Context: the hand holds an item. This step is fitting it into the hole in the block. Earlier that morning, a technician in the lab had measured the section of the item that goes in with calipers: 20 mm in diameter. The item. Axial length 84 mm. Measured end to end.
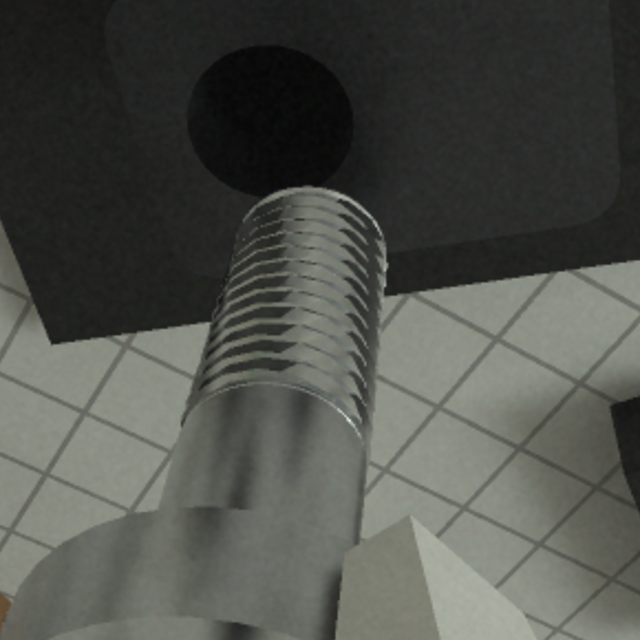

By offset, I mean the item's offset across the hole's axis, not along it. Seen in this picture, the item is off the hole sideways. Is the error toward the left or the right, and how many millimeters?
Toward the right, 7.2 mm

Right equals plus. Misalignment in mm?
7.2 mm

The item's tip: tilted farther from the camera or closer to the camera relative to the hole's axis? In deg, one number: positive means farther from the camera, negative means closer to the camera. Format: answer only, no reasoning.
1

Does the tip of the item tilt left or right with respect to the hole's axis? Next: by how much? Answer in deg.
right, 3°

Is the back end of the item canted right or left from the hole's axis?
left

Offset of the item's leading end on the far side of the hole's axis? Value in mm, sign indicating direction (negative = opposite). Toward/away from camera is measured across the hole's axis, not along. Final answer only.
10.9

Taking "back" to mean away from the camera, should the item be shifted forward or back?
forward

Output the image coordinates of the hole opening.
x=270, y=124

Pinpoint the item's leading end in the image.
x=311, y=250

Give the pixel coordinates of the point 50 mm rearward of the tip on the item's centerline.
x=262, y=511

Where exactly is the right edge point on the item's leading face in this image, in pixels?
x=381, y=261

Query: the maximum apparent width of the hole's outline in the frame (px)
167 px

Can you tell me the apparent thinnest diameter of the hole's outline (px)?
151 px

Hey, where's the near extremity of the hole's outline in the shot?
x=278, y=45

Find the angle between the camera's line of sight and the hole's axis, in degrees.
27°

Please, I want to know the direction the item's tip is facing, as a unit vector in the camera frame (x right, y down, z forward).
[0.08, -0.60, 0.80]

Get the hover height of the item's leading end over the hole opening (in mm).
11.6 mm

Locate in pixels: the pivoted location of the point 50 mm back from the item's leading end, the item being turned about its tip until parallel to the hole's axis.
x=287, y=524

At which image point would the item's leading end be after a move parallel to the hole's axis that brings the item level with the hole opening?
x=315, y=205
